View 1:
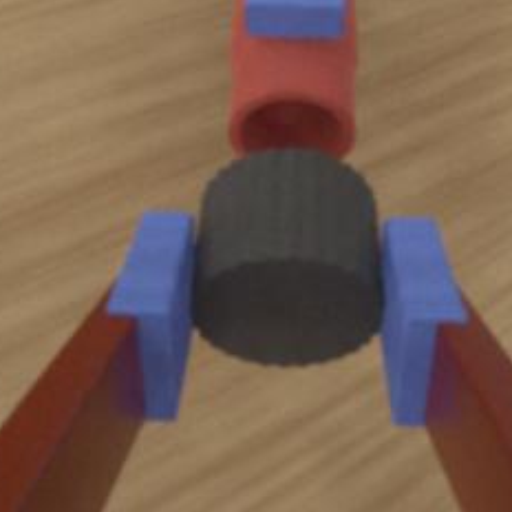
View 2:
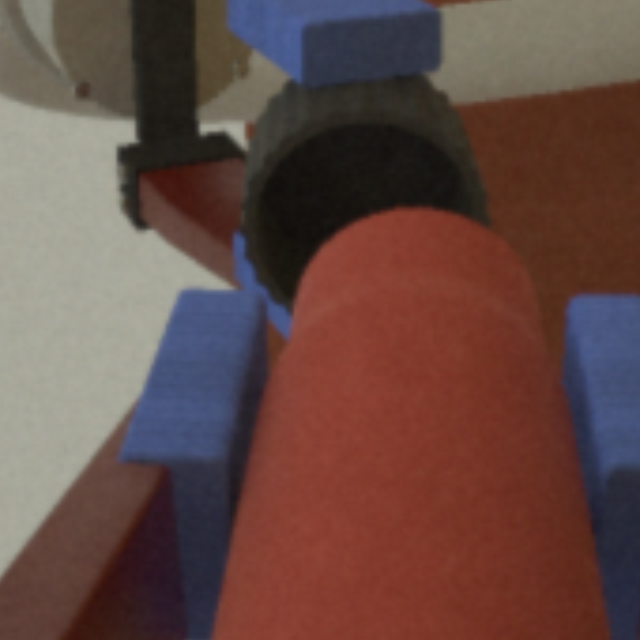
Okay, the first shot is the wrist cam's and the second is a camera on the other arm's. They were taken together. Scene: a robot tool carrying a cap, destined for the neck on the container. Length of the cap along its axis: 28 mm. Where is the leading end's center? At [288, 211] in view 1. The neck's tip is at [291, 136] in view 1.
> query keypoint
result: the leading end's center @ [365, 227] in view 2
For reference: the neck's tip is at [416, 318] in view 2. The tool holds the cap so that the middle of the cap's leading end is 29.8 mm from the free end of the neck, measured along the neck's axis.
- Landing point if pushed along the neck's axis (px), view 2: [356, 315]
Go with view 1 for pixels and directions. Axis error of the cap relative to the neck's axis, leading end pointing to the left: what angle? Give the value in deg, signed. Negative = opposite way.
0
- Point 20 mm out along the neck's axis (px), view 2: [417, 256]
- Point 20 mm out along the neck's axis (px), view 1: [289, 199]
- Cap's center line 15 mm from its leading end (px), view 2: [361, 191]
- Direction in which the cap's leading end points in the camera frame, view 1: [-0.01, -0.70, 0.71]
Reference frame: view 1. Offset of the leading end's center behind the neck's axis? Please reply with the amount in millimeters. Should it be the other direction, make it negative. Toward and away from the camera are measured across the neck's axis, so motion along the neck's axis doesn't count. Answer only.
-8.2
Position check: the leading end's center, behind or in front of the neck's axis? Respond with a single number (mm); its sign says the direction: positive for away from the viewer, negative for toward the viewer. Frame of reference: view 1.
-8.2
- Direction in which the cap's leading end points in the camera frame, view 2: [0.10, 0.37, -0.92]
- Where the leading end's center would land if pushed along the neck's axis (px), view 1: [291, 114]
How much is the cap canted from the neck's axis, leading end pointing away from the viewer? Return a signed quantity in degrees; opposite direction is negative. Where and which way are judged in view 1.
5
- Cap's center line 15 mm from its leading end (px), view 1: [287, 265]
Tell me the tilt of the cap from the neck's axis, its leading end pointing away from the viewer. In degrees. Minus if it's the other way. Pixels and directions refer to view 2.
0
